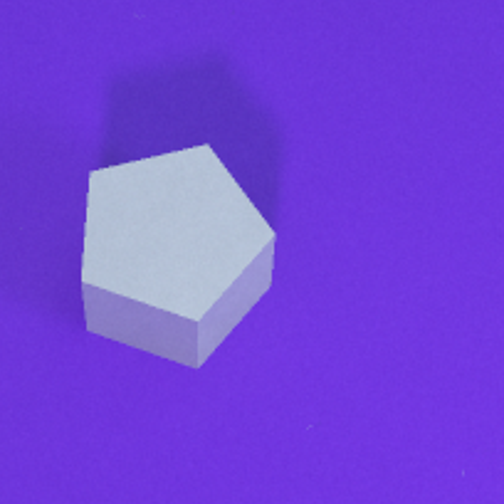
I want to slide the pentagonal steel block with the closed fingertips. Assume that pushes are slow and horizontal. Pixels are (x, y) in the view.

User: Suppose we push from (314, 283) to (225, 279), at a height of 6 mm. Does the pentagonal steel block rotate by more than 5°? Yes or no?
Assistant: No
